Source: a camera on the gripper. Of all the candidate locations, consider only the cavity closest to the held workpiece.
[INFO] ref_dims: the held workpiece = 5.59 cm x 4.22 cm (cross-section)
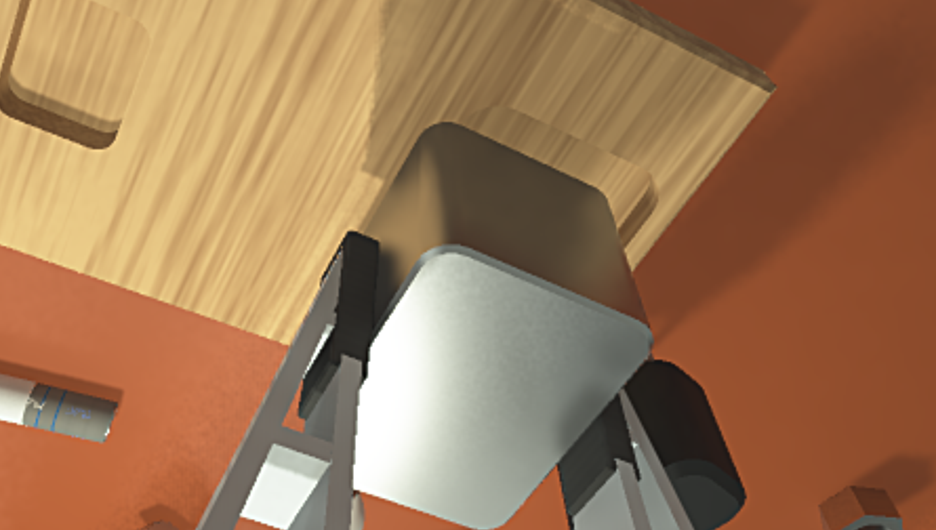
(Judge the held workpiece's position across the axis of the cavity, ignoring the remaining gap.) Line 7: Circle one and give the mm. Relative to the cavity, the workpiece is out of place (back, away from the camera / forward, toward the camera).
Forward, toward the camera, 5.5 mm
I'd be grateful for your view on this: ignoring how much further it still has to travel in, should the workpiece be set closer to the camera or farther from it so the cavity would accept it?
farther
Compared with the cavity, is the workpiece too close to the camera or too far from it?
Too close
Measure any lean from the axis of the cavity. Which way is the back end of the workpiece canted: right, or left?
It's canted left.
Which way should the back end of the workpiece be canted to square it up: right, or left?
It should be canted right.
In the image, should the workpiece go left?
No
